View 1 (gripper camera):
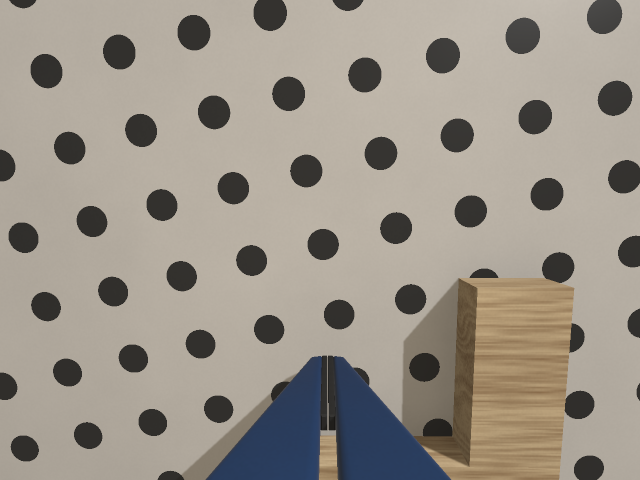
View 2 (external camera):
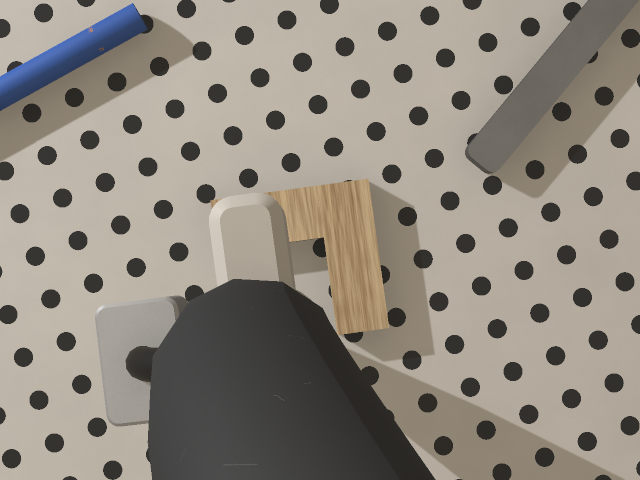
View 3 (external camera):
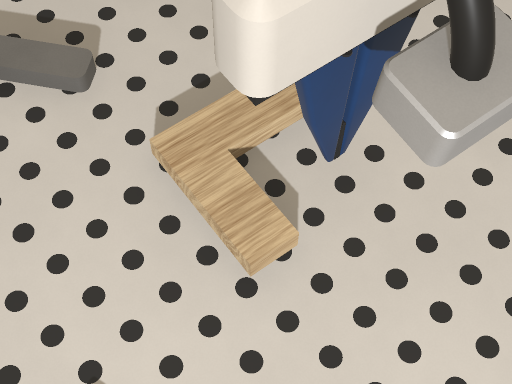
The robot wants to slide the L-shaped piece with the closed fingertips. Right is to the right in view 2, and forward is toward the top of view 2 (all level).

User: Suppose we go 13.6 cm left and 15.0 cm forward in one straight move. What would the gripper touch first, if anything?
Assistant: The L-shaped piece
